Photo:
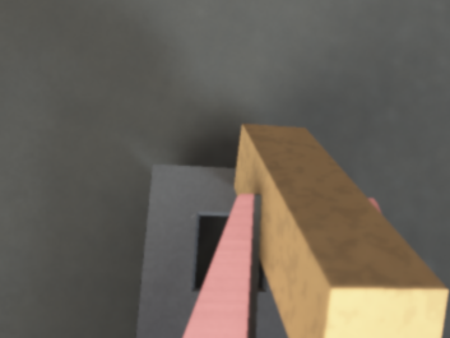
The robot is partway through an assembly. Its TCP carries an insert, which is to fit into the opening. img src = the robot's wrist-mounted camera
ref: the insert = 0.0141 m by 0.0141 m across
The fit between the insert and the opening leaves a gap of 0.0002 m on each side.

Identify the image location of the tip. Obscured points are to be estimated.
(270, 157)
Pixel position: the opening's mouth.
(231, 251)
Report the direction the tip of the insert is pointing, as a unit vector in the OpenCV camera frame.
[-0.24, -0.10, 0.97]
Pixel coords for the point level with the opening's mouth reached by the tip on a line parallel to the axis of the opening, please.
(267, 158)
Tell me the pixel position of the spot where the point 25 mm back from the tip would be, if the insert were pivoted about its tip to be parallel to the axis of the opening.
(299, 141)
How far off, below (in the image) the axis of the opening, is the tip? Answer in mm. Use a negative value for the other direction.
-19.5
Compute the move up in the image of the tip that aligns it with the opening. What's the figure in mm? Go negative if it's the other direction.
-19.5
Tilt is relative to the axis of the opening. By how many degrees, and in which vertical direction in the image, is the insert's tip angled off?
24.0° up
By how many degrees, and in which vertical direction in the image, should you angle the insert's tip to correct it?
24.0° down
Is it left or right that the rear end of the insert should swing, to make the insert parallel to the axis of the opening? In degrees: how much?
0.5 degrees right
